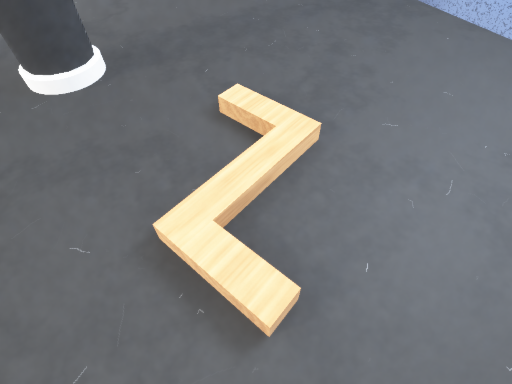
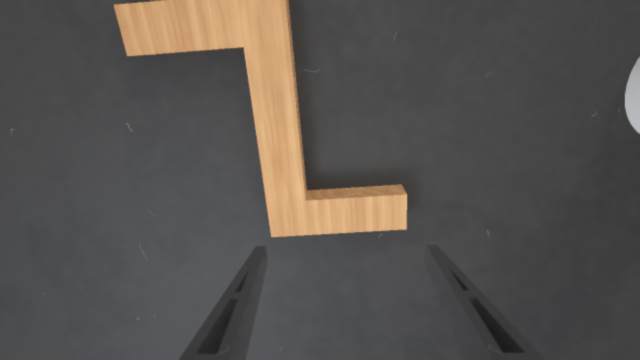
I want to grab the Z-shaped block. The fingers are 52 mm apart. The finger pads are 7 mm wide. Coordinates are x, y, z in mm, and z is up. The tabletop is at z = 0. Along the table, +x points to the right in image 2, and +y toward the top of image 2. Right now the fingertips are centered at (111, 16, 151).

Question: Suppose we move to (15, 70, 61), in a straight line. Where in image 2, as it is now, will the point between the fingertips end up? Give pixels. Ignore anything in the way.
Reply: (154, 66)

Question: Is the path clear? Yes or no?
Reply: Yes
